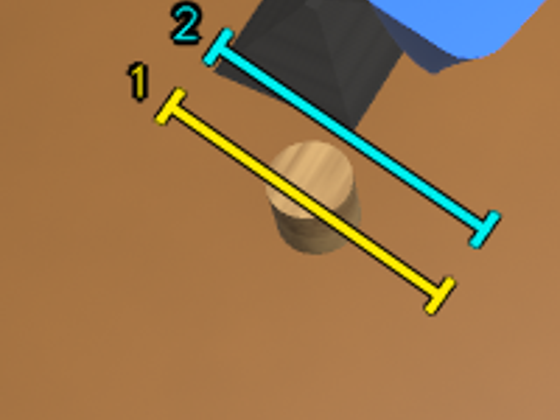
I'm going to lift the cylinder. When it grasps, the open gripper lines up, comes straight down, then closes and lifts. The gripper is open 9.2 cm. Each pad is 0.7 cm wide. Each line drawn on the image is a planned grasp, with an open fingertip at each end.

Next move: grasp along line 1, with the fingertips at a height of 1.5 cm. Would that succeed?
Yes.
